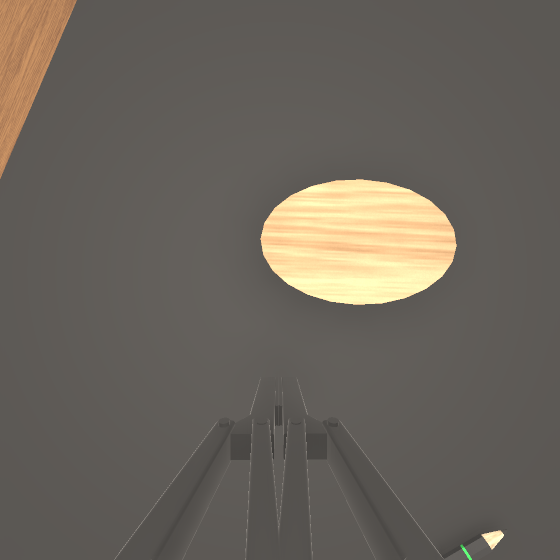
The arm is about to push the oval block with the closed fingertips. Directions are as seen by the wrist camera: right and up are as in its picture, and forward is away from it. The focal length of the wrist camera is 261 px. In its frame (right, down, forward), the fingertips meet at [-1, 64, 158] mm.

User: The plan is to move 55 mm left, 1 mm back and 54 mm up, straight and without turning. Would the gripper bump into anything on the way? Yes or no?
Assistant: No

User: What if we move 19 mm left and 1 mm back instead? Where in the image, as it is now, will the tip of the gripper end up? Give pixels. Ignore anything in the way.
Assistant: [247, 386]
